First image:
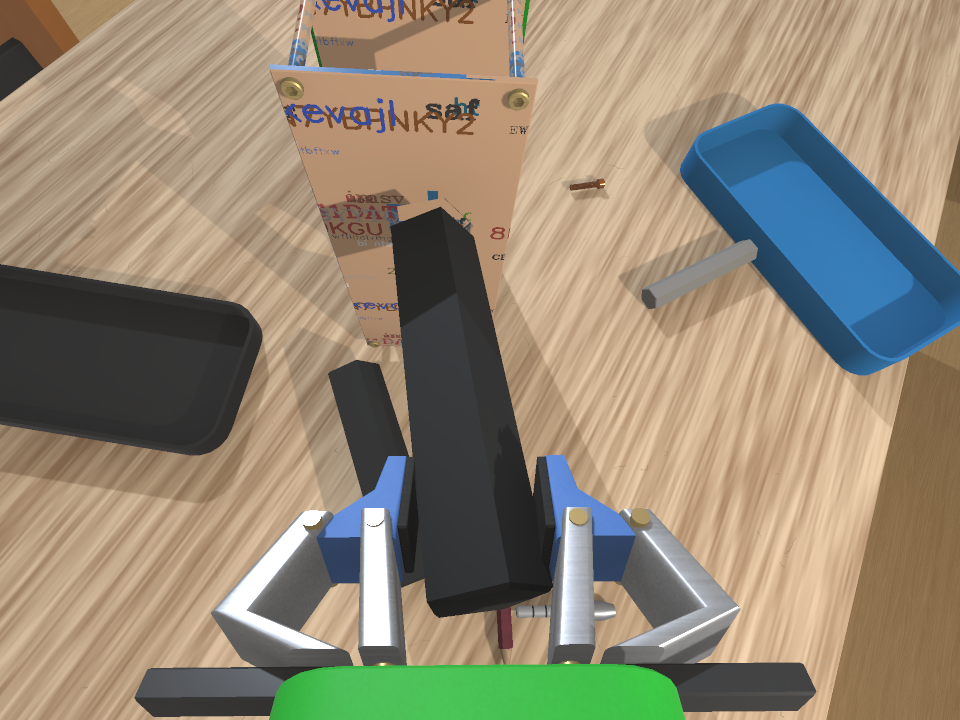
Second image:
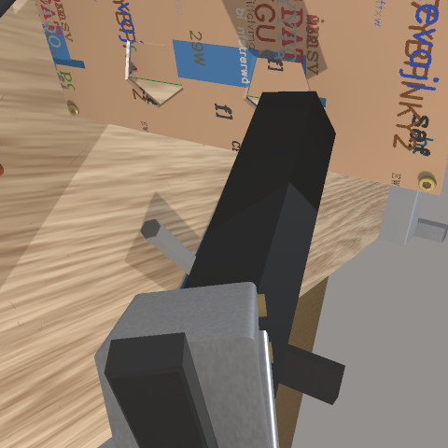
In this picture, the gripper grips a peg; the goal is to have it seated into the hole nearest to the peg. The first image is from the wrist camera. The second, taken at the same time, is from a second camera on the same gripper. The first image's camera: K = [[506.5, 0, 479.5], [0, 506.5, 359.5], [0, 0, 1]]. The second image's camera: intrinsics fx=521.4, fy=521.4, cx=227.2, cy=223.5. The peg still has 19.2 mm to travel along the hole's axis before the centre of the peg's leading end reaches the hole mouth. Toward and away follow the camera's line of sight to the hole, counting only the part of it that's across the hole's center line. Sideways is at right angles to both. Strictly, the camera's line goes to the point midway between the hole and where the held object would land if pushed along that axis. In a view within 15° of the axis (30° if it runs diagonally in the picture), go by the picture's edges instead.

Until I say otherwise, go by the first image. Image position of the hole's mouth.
[431, 224]
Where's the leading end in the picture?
[430, 239]
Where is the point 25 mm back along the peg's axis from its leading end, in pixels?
[437, 286]
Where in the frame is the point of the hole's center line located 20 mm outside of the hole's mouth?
[429, 263]
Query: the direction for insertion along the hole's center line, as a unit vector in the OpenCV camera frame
[-0.01, -0.93, 0.38]
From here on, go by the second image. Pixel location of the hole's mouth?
[278, 92]
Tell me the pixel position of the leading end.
[293, 120]
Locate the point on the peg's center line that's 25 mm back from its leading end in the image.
[280, 161]
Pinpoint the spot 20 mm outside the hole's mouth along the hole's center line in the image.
[257, 113]
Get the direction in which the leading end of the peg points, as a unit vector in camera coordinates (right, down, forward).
[0.27, -0.73, 0.62]
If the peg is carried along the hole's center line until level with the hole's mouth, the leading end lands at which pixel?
[311, 99]
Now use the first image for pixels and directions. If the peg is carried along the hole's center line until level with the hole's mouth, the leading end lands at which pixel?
[431, 201]
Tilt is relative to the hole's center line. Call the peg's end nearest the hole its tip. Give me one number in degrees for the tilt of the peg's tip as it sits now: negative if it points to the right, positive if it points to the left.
+8°
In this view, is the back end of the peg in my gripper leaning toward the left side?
No
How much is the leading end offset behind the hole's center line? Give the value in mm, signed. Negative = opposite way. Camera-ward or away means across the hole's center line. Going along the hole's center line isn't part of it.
-15.7
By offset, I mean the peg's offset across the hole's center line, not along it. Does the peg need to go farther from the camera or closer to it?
Farther from the camera, by 15.7 mm.
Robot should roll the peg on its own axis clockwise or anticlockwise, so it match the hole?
clockwise
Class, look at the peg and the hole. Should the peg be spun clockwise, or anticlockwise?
clockwise
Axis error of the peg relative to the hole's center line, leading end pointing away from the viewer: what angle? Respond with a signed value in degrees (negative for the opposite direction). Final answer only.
+13
